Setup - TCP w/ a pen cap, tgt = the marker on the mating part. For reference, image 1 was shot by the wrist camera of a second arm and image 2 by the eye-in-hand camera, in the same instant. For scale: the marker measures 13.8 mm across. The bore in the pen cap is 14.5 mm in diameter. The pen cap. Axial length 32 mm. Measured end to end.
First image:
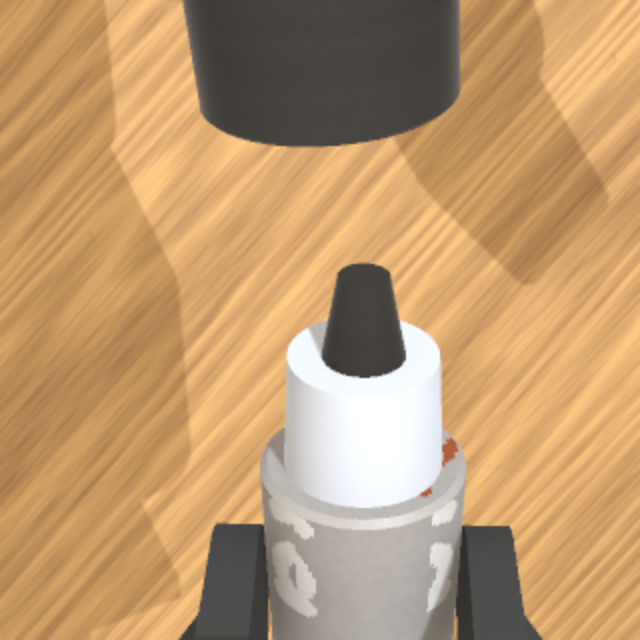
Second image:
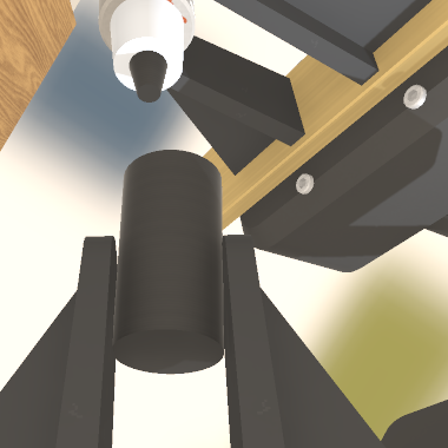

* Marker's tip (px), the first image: (363, 275)
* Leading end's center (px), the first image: (330, 98)
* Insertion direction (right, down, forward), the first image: [-0.02, 0.73, 0.69]
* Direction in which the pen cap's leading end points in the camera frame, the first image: [0.05, 0.74, 0.67]
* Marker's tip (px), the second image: (148, 93)
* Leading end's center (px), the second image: (172, 180)
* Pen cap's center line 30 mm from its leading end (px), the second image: (168, 342)
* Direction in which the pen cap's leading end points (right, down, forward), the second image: [0.00, -0.89, 0.46]
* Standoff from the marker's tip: 15.4 mm
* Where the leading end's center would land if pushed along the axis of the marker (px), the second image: (169, 115)
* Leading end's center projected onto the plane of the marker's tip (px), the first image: (334, 314)
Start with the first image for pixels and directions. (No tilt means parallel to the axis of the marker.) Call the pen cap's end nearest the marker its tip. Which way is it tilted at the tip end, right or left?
right
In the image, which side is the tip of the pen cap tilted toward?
Right
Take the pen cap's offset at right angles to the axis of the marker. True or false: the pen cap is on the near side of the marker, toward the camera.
True
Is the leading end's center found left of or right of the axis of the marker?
Left
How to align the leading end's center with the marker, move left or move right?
Right
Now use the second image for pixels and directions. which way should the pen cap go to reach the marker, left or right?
left
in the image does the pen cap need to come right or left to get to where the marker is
left
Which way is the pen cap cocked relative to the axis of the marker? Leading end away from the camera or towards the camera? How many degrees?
Towards, 3°
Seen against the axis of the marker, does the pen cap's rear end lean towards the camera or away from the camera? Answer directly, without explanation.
Away
